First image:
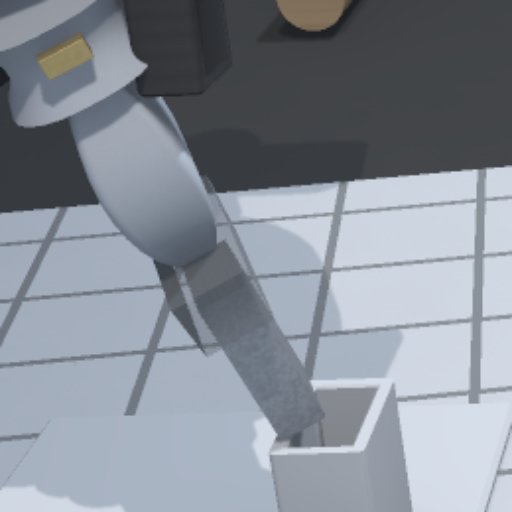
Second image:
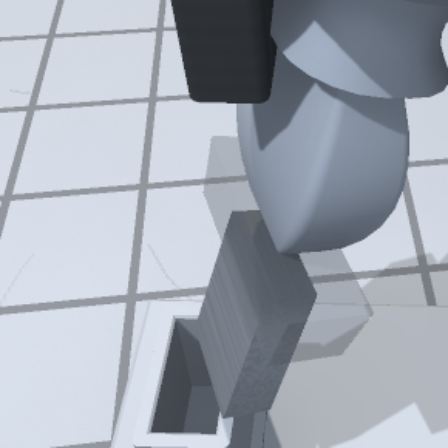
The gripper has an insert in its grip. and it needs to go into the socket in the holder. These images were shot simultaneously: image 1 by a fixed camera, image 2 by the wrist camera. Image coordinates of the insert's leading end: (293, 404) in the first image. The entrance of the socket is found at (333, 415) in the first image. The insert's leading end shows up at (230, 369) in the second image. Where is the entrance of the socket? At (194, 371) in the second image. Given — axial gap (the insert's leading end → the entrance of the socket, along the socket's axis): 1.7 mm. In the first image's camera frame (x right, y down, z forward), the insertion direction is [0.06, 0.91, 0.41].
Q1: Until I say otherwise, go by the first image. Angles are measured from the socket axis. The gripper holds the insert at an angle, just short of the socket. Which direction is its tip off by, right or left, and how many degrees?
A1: Right, 19.4 degrees
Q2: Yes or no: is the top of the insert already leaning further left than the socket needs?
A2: yes
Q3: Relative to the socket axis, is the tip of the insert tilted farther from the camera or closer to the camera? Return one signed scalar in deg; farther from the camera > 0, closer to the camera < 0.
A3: 5.2
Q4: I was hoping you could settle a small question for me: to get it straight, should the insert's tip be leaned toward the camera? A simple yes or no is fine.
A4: Yes
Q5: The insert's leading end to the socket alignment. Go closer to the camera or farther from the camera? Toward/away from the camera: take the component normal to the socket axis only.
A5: closer
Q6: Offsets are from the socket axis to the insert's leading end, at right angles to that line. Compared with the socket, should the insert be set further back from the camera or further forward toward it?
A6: Further forward
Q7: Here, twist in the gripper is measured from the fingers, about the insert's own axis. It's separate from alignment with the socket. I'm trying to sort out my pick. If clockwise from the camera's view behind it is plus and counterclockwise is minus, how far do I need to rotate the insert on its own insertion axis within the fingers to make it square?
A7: 25.1°
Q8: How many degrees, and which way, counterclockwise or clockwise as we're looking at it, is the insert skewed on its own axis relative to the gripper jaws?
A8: 25.1 degrees counterclockwise
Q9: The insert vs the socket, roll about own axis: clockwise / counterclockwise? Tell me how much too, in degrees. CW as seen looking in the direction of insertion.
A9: 23.4° counterclockwise
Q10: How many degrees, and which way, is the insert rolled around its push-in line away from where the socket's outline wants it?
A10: 23.4° counterclockwise.
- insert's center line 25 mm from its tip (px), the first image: (212, 275)
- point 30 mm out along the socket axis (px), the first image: (304, 229)
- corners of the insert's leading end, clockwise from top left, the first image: (263, 392), (304, 369), (325, 417), (283, 441)
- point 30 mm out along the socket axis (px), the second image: (166, 251)
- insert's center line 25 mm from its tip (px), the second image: (272, 251)
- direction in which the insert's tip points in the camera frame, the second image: [-0.32, 0.82, 0.47]
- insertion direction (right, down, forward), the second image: [-0.02, 0.76, 0.65]
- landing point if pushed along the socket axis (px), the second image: (231, 375)
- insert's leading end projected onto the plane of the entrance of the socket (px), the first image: (295, 414)
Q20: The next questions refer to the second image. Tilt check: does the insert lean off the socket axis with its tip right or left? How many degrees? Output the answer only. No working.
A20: 19.6° left
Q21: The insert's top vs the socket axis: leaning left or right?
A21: right
